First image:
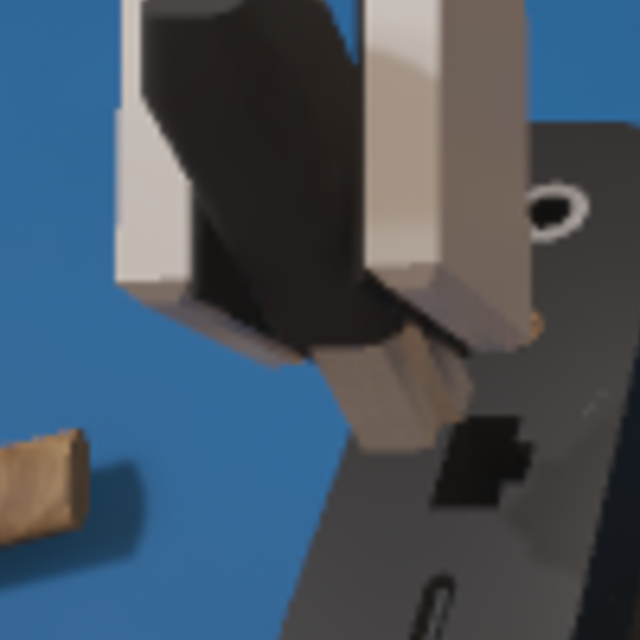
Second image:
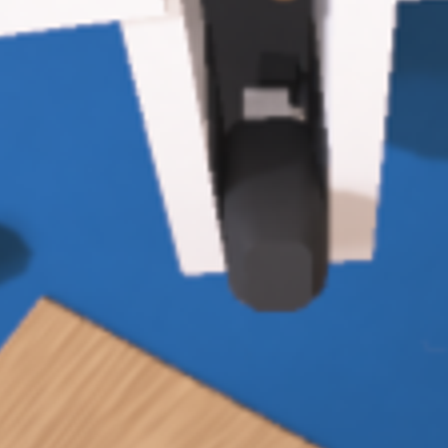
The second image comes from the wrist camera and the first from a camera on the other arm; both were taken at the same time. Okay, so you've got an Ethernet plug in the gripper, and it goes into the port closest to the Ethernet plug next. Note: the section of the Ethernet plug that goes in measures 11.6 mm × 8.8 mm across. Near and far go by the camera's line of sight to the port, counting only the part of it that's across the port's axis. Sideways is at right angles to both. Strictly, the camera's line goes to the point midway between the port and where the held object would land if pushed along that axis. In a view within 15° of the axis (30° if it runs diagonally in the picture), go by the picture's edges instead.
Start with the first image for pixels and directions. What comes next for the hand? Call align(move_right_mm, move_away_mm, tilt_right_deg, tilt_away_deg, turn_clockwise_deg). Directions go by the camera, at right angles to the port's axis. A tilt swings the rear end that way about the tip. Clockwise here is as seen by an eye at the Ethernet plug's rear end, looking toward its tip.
align(2.9, -0.3, -3, -4, 3)
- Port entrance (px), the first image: [476, 461]
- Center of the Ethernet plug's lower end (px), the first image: [413, 408]
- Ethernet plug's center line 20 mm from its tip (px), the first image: [336, 252]
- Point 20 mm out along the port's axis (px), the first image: [407, 333]
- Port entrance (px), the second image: [280, 86]
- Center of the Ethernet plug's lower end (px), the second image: [266, 123]
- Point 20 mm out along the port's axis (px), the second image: [286, 145]
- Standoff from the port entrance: 11 mm
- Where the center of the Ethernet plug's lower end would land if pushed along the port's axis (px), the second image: [264, 94]
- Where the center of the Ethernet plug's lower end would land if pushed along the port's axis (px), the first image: [449, 471]
